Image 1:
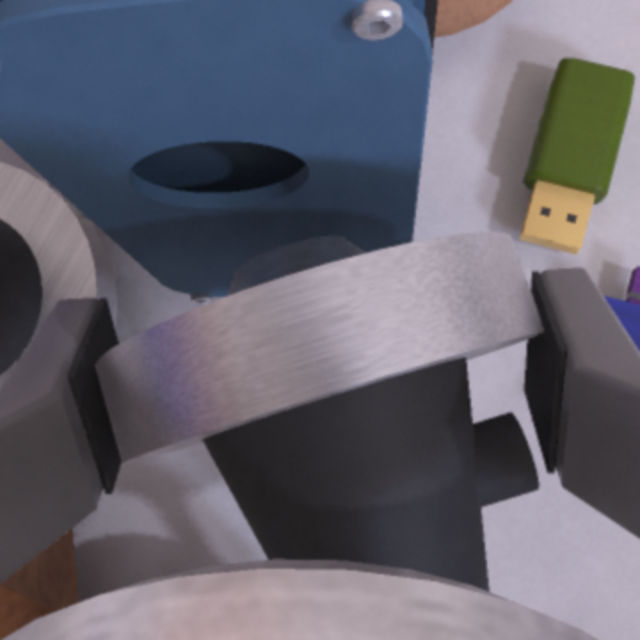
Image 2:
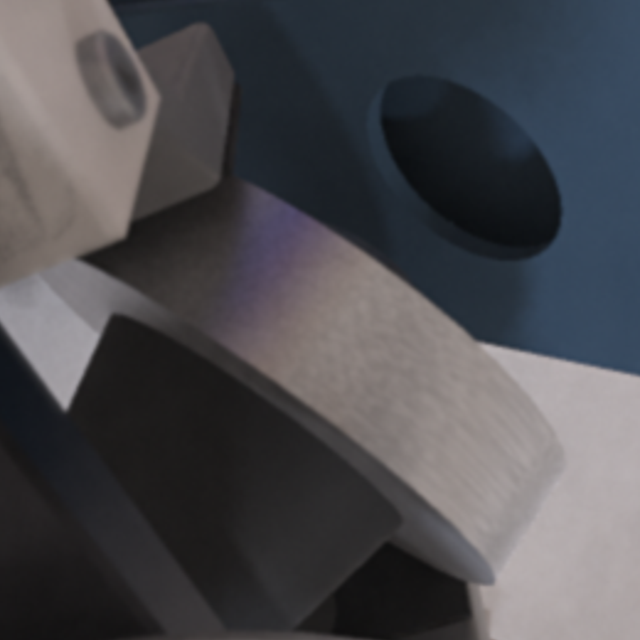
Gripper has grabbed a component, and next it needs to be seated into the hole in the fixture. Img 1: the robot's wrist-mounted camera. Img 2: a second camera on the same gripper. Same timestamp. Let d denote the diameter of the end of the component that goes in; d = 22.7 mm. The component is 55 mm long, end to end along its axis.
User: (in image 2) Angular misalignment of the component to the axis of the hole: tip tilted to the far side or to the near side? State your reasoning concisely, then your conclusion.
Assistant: If it were straight, the component would be seen about 61° from end-on
It's seen about 73° from end-on
Its rear end leans 73 - 61 = 12° to the far side, so its tip points to the near side
Answer: near side
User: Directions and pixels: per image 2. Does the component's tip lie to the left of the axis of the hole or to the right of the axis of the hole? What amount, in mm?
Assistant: 0.7 mm left
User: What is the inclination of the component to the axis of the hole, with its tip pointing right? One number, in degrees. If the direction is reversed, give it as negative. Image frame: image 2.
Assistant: -7
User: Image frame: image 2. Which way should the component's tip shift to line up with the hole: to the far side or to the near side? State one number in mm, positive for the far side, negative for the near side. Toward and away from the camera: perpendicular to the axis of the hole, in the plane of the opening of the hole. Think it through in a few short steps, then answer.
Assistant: Image 2: tip at (363, 267), hole at (459, 172)
Image 1: tip at (290, 256), hole at (219, 178)
Let g be the gap along the axis, d the offset away from image 2's camera, and s the offset to the right in image 2
s ≈ -0.7 mm
In image 2 it looks 14.2 mm out along the axis: 0.81 g + 0.58 d = 14.2
In image 1 it looks 9.1 mm across the axis (right is positive): 0.72 d + 0.69 s = 9.1
Solving: g = 8.0 mm, d = 13.3 mm
Answer: -13.3
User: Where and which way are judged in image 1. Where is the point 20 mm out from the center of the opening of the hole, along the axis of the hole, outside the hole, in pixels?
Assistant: (227, 331)
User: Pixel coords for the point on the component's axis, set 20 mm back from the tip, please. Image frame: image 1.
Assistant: (333, 395)
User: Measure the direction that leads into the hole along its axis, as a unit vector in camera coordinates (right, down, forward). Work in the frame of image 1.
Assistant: [-0.07, -0.98, 0.20]
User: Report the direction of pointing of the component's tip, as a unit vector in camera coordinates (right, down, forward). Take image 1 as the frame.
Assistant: [-0.30, -0.95, 0.12]
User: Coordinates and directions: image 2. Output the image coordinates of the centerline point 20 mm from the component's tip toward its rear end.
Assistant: (256, 417)
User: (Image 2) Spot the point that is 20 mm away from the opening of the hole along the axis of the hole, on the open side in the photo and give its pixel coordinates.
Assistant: (337, 304)
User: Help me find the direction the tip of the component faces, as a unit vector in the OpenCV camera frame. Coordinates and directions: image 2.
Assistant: [0.57, -0.79, 0.21]
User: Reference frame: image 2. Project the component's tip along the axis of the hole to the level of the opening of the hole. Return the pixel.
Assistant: (406, 221)
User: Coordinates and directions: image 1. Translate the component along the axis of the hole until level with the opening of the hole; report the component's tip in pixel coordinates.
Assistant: (286, 201)
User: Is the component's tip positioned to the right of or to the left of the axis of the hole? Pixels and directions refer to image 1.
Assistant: right
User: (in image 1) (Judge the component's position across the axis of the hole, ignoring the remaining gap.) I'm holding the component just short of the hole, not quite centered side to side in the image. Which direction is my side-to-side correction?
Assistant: Leftward.
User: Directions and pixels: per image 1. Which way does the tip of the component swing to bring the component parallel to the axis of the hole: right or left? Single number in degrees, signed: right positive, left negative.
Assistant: 13
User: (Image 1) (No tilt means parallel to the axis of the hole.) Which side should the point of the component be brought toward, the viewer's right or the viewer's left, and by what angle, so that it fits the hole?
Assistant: The viewer's right, 13°
